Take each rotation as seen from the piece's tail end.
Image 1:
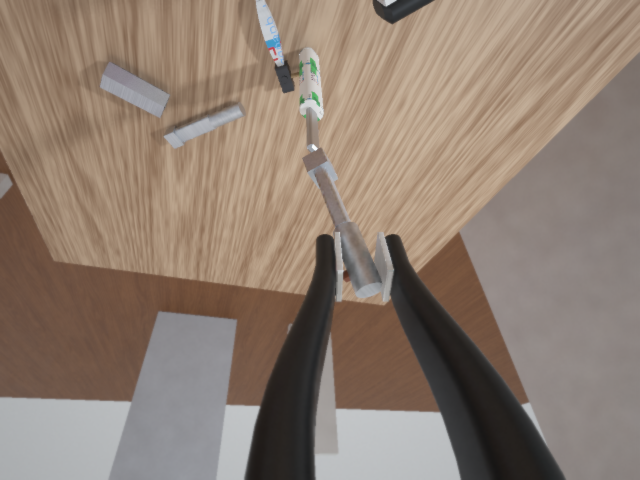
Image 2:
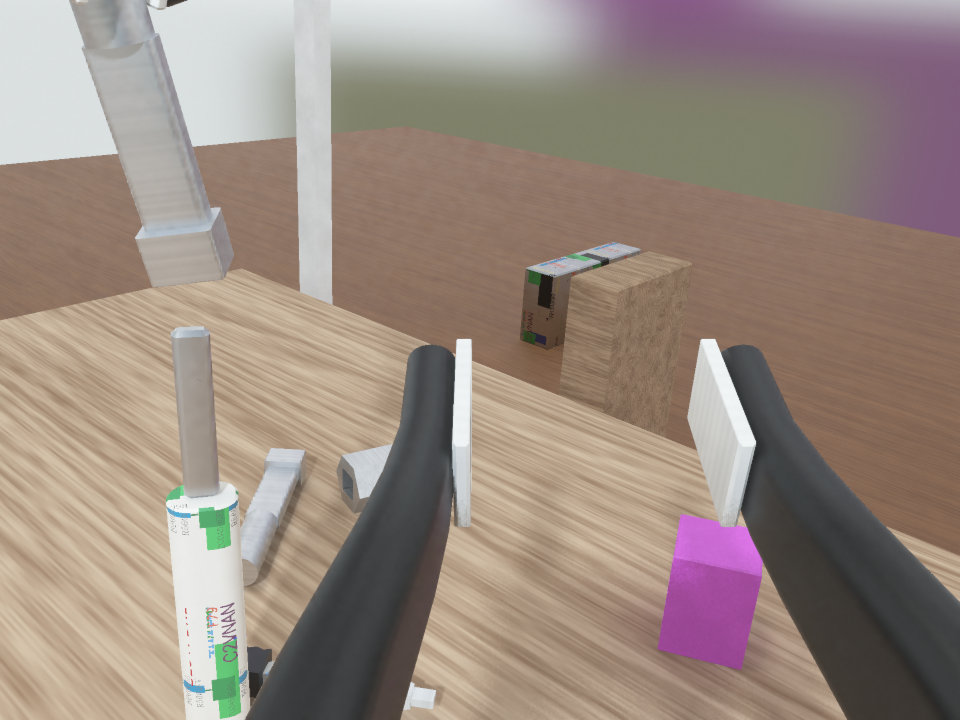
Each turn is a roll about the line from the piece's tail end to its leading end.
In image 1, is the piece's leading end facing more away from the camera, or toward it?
Away

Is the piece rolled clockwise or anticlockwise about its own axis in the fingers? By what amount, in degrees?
Anticlockwise, 24°

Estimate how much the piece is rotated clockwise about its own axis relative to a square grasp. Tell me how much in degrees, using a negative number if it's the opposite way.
-24

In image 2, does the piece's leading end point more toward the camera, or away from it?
Away
